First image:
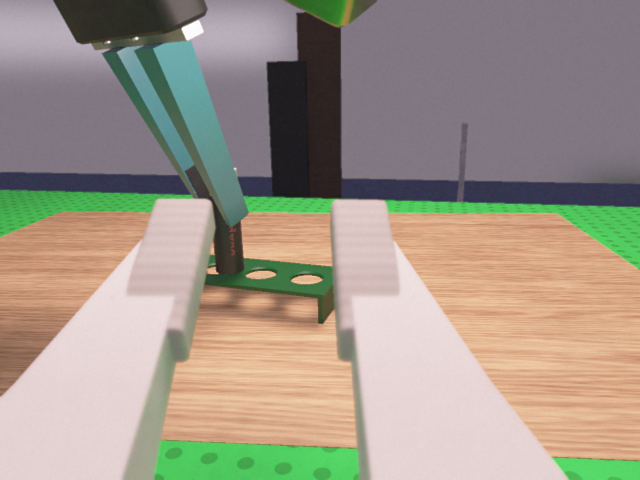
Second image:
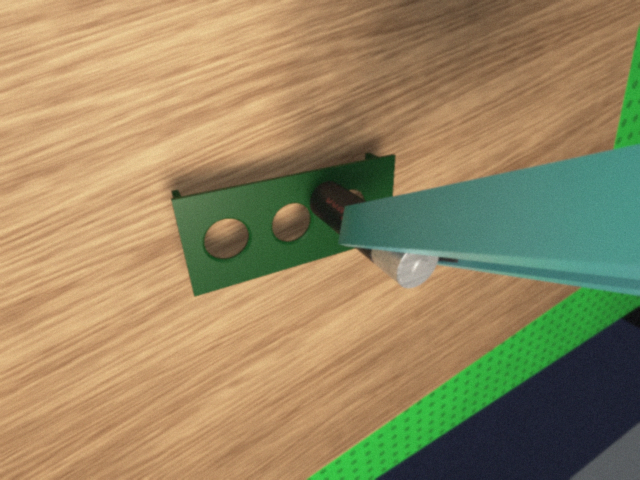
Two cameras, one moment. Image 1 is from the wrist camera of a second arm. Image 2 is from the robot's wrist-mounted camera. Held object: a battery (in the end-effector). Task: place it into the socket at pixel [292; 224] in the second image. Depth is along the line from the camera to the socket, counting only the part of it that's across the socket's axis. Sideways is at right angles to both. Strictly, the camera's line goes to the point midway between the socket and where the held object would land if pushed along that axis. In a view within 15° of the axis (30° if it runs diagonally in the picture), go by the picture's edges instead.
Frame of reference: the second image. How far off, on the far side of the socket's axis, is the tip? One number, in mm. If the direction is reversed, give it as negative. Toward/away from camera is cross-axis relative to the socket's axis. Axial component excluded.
3

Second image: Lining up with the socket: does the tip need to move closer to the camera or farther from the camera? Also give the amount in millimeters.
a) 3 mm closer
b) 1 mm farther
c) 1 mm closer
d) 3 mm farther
a

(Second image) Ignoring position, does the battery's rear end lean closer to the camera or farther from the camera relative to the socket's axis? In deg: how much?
farther, 1.3°
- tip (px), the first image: (230, 270)
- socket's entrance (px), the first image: (260, 272)
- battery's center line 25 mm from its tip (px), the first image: (227, 232)
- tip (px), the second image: (326, 199)
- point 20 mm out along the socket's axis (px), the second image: (311, 242)
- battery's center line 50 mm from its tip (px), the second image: (391, 246)
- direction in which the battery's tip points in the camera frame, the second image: [-0.47, -0.43, 0.77]
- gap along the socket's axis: 4 mm
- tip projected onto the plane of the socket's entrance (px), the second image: (322, 196)
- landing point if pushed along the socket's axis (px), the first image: (230, 275)
